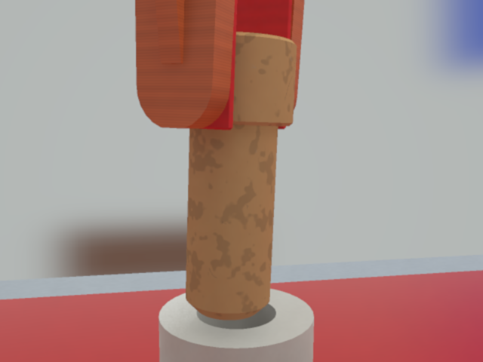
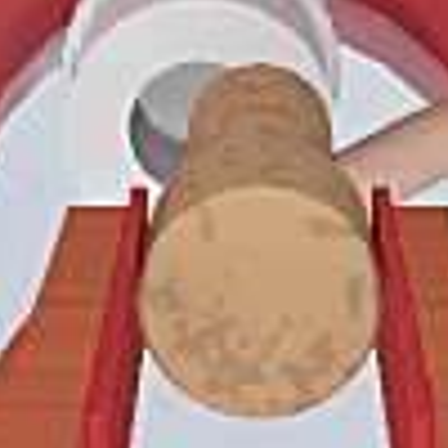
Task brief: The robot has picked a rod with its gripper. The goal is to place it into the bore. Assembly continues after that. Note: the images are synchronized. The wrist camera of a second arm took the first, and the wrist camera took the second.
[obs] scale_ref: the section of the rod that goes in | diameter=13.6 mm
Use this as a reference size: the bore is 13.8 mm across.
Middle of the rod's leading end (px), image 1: [227, 307]
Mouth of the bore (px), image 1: [236, 311]
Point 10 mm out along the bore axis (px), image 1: [236, 256]
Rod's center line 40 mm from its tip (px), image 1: [236, 53]
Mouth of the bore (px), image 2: [199, 129]
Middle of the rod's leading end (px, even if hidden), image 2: [259, 126]
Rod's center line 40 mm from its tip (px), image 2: [259, 297]
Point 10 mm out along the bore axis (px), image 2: [198, 166]
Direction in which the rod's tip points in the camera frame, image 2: [0.00, -0.15, 0.99]
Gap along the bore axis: 3.1 mm
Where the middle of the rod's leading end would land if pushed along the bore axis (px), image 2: [259, 115]
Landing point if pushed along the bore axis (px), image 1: [227, 326]
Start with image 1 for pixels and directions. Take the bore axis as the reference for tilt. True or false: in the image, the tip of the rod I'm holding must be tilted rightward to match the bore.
True
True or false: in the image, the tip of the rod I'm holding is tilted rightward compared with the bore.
False
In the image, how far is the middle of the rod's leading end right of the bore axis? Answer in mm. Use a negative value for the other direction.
-1.5
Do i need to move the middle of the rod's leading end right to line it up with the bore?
Yes
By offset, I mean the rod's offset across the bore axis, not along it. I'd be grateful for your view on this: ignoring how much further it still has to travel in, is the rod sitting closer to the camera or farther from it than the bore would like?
closer
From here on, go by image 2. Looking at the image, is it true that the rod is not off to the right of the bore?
No
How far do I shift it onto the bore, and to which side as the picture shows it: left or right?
5.8 mm to the left
